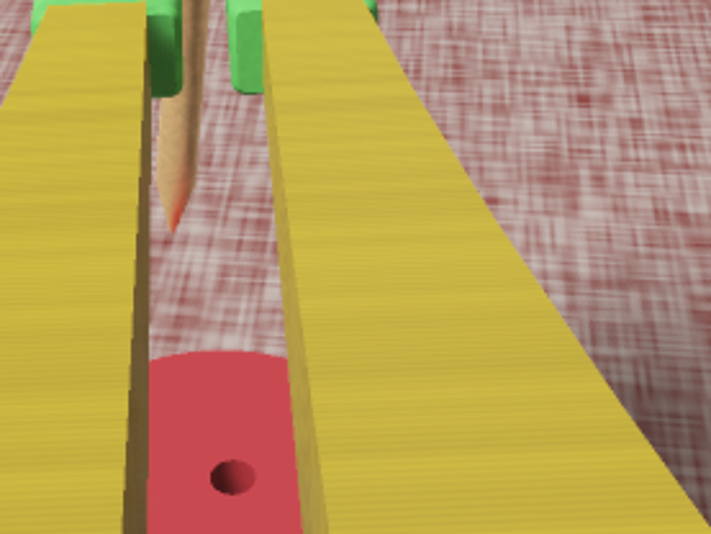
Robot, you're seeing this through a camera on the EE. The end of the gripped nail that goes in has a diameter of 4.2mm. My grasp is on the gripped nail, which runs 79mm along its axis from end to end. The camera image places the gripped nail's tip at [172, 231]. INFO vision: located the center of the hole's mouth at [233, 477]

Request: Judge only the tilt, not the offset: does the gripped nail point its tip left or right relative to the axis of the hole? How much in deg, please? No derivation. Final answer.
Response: 6° left
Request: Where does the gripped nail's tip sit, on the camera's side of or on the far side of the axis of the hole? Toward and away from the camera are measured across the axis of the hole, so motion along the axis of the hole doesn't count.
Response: Far side
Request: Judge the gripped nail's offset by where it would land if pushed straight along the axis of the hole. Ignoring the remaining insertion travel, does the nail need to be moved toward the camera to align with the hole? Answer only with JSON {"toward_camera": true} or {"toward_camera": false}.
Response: {"toward_camera": true}
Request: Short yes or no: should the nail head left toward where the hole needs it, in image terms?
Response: No
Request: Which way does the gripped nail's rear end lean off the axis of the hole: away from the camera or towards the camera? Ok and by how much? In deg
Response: 0°
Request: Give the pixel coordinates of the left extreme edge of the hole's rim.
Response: [209, 478]
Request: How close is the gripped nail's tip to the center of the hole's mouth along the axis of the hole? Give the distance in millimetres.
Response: 29.0 mm
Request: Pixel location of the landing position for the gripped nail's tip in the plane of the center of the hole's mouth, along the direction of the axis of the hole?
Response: [184, 443]
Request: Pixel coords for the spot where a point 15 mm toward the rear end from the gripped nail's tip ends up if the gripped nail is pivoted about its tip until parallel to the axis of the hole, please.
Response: [165, 109]
